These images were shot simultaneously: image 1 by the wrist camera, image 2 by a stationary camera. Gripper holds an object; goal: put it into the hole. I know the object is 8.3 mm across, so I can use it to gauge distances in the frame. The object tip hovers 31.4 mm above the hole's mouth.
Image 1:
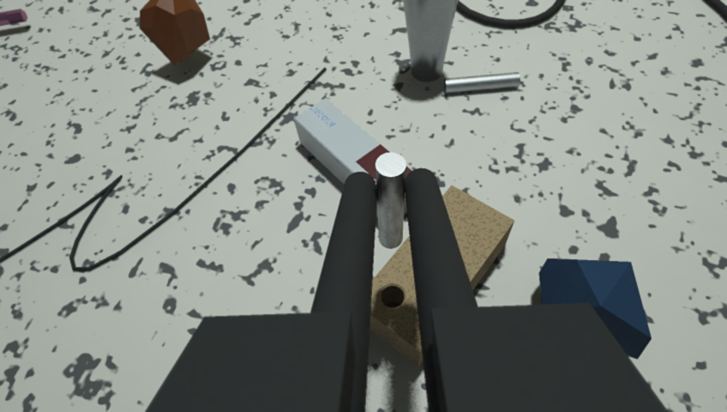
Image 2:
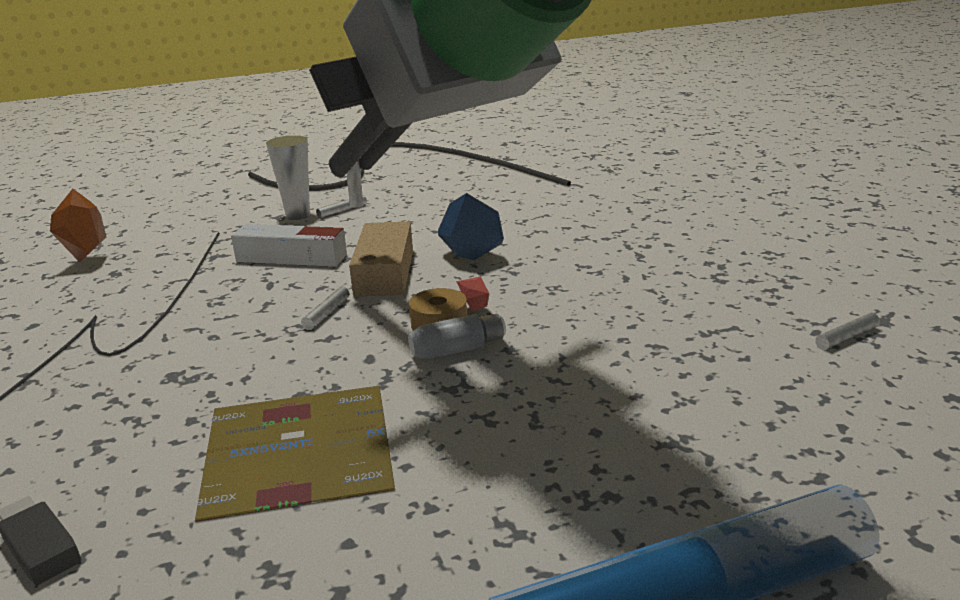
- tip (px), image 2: (356, 205)
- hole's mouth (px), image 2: (368, 257)
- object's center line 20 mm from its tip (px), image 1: (390, 206)
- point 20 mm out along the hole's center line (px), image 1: (391, 274)
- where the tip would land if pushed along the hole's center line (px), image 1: (392, 276)
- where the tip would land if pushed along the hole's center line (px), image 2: (362, 252)
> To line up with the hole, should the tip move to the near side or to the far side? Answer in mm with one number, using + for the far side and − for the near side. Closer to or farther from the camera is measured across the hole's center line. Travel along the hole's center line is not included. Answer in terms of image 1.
-8.4
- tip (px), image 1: (390, 238)
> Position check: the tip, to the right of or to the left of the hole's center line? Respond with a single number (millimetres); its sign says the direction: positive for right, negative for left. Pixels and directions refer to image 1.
0.5
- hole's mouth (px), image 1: (392, 295)
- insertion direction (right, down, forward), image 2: [0.04, 0.89, 0.45]
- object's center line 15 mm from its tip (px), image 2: (354, 181)
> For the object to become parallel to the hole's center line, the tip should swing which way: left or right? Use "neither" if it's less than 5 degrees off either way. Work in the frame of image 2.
neither
